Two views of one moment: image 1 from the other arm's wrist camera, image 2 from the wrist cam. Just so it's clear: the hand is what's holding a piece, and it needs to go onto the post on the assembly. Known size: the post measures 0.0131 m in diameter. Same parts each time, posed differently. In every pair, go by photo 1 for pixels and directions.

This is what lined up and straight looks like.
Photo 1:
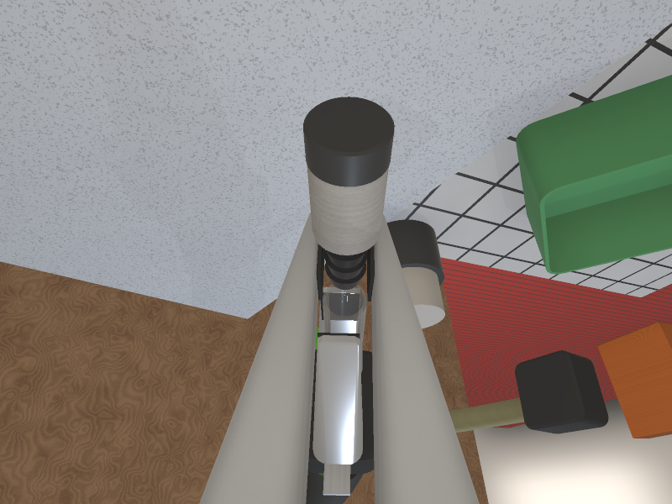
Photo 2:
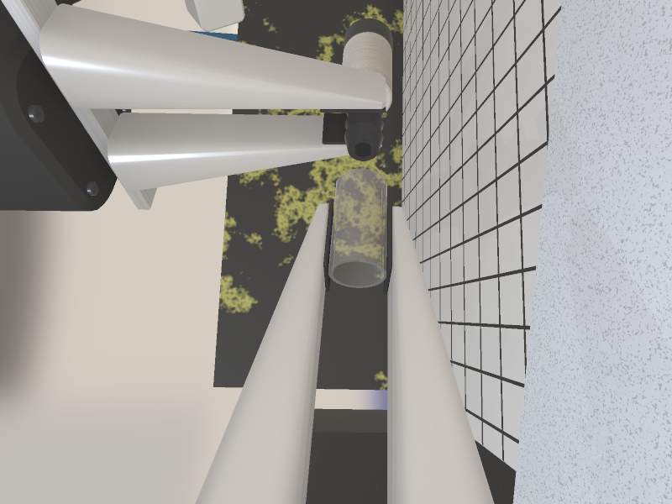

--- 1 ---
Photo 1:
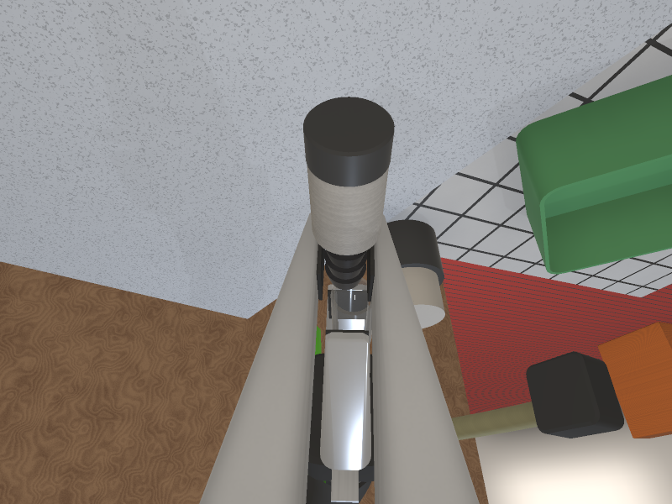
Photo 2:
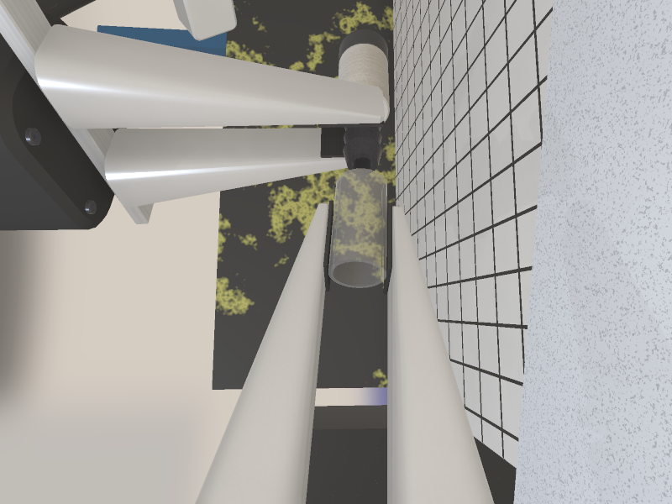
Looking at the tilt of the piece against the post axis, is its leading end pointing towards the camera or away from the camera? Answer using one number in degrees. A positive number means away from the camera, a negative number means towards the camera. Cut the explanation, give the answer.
+2
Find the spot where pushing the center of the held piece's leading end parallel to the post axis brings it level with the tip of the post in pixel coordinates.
(354, 277)
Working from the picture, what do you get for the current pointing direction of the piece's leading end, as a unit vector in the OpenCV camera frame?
[0.00, -0.61, -0.80]
